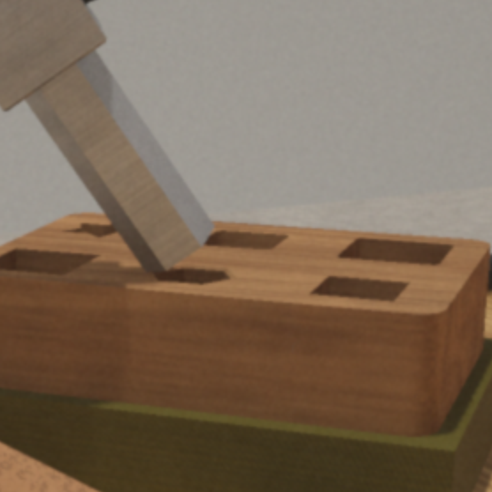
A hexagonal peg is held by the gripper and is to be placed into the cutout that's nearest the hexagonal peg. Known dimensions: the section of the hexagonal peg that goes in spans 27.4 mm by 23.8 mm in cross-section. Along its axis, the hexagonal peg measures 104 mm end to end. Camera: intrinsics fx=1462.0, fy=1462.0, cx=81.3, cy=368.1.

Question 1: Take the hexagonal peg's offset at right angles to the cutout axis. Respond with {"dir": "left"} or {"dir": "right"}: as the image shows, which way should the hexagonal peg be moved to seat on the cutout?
{"dir": "right"}
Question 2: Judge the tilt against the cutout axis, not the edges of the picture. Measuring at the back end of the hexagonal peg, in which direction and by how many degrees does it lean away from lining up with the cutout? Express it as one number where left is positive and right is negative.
+34°
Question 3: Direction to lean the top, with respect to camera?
Away from the camera.
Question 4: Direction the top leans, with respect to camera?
Toward the camera.
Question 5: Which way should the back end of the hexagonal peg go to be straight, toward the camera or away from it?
Away from the camera, by 7°.
